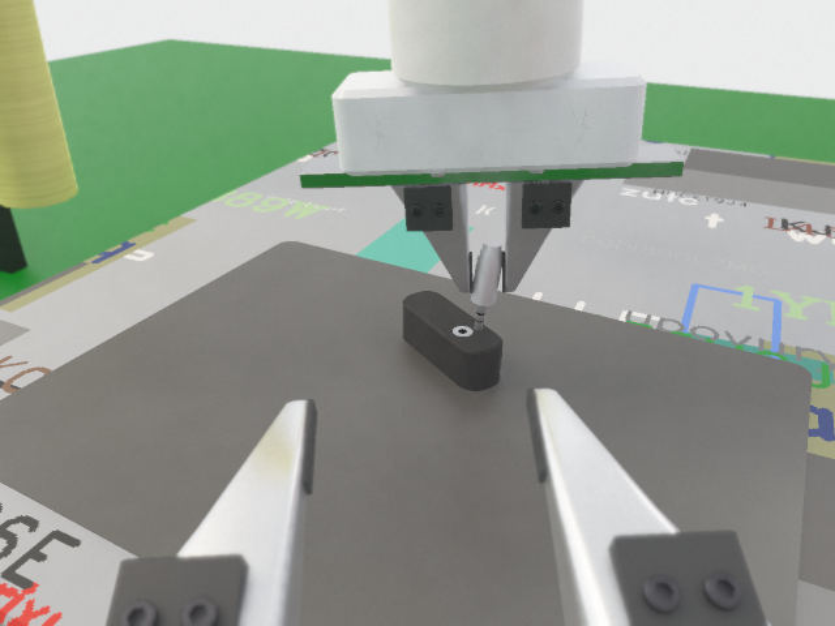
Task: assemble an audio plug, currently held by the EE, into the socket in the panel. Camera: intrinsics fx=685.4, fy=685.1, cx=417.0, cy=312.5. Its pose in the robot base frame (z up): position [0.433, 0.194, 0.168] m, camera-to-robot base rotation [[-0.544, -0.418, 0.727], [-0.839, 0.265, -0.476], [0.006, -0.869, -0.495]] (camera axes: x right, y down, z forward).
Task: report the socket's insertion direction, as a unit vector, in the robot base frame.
[0.00, 0.00, -1.00]
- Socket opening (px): (462, 331)

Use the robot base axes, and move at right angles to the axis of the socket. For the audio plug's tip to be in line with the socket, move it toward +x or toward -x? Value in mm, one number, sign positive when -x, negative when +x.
-5.1
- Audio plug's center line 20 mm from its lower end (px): (485, 287)
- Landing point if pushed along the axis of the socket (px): (477, 334)
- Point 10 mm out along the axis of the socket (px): (463, 310)

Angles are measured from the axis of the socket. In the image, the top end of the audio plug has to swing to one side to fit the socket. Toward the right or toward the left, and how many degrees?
Toward the left, 6°
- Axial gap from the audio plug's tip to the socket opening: 2.2 mm
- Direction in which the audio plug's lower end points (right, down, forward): [-0.10, 0.86, 0.49]
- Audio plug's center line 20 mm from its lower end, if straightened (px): (480, 286)
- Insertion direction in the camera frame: [-0.01, 0.87, 0.49]

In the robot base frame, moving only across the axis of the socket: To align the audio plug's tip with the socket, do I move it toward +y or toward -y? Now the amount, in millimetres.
4.0 mm +y
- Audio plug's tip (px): (477, 329)
